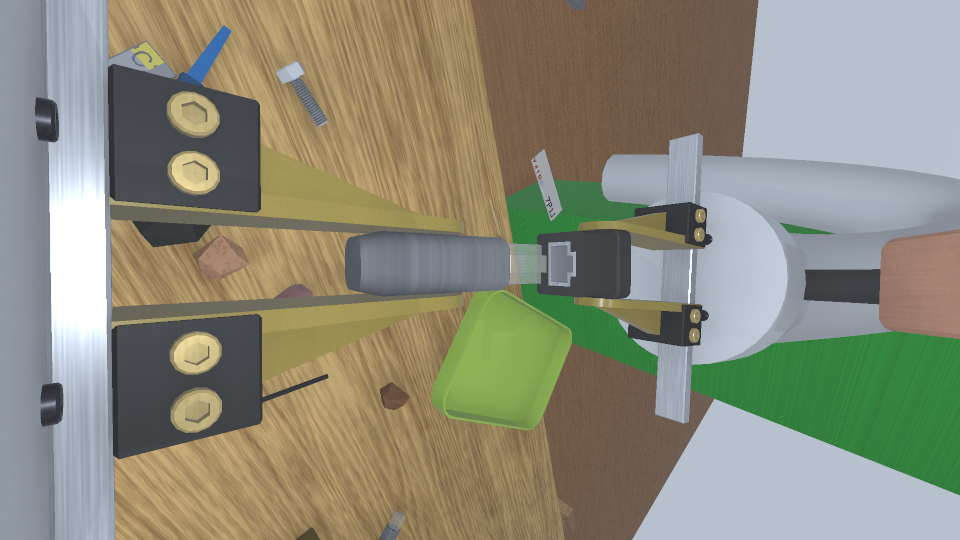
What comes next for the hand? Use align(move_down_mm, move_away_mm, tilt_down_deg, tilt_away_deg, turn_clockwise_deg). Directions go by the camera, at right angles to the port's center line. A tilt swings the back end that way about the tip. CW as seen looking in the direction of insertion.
align(0.0, -0.1, 0, 0, 0)
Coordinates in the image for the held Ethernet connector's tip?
[533, 264]
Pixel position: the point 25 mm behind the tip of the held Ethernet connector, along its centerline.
[468, 263]
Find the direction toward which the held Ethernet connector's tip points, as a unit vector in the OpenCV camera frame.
[0.79, -0.01, 0.61]
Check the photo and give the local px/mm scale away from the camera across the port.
2.3
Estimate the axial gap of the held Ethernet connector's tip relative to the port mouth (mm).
12
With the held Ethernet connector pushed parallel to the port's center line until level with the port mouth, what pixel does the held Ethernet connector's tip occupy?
[558, 264]
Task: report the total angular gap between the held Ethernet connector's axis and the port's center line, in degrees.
0
